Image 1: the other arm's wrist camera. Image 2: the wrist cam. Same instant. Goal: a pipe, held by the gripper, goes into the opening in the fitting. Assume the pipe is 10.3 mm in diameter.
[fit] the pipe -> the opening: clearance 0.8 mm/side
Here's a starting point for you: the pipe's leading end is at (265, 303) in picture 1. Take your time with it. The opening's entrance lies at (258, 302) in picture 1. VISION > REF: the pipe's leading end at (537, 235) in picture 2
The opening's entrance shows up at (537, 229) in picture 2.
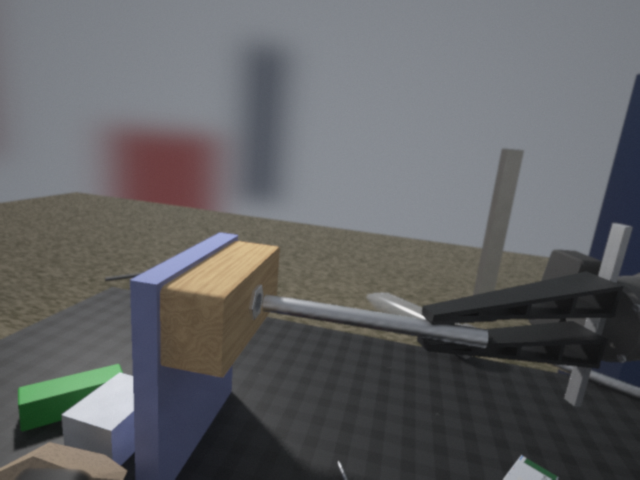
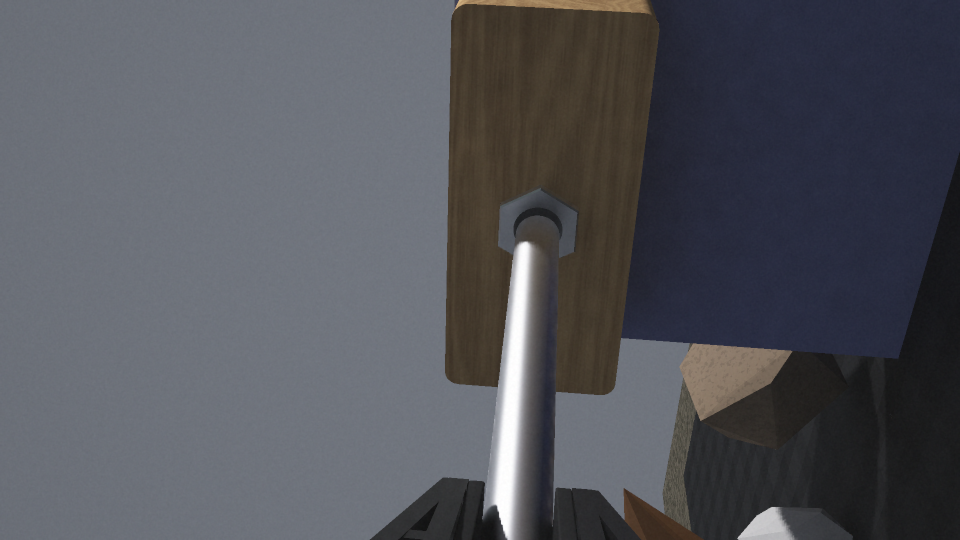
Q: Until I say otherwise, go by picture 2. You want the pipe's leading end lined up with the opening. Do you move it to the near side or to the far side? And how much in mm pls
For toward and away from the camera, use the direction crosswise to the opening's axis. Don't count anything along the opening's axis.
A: 0.6 mm to the far side
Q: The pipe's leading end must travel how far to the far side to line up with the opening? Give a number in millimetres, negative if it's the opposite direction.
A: 0.6
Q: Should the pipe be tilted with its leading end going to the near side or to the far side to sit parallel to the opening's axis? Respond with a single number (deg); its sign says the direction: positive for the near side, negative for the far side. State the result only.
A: 0
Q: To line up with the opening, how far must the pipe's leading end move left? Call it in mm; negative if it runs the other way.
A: 0.0
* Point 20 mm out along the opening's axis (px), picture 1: (290, 307)
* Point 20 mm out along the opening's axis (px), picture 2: (535, 269)
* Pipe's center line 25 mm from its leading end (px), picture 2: (533, 287)
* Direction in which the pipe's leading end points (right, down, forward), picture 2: [0.09, -0.47, 0.88]
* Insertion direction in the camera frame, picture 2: [0.09, -0.47, 0.88]
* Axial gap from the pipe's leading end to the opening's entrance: 4.0 mm
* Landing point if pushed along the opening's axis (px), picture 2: (538, 227)
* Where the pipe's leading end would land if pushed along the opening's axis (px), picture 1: (258, 302)
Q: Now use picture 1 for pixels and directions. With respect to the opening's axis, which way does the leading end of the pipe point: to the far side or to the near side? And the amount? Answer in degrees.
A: 0 deg
